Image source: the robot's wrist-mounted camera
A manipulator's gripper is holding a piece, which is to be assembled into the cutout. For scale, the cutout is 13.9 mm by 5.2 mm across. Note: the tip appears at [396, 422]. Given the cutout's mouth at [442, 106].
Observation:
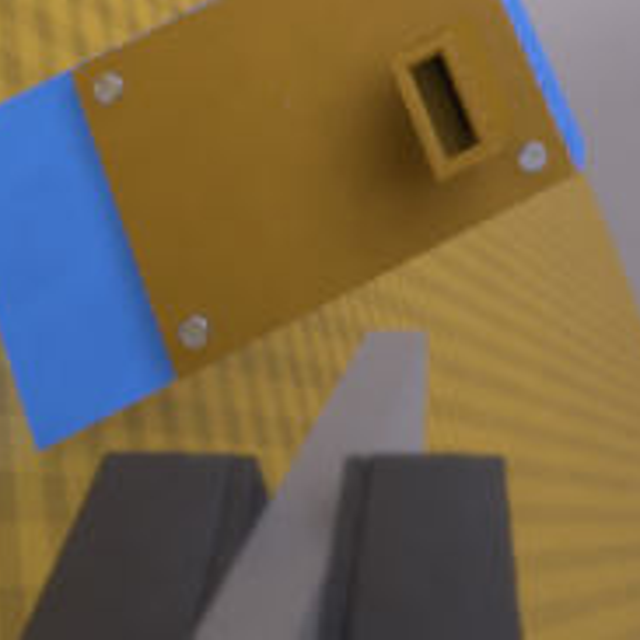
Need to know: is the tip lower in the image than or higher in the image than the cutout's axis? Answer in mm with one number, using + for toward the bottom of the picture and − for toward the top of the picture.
13.0

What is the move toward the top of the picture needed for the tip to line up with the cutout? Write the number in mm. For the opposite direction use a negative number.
13.0

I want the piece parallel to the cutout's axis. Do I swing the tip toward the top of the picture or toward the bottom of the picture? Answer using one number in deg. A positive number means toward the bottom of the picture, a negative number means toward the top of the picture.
0

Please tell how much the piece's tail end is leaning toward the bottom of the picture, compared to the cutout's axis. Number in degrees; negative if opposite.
0

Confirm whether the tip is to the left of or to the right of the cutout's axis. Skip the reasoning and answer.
Right

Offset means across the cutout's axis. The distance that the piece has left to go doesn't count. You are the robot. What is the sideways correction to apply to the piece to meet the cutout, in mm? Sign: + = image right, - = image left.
-6.6 mm

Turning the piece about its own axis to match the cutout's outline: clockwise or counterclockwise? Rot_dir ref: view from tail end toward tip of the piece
Counterclockwise
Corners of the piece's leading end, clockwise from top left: [374, 335], [422, 335], [418, 511], [368, 511]
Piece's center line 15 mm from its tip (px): [360, 508]
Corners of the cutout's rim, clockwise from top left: [407, 69], [439, 52], [478, 144], [445, 161]
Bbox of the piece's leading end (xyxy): [368, 335, 422, 511]
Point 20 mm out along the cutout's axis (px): [422, 130]

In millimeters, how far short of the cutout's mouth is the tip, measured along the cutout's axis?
Unclear when looking along the axis: about 61 to 81 mm. A look from the side would help.
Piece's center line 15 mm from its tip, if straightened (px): [360, 508]
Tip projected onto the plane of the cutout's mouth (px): [485, 204]
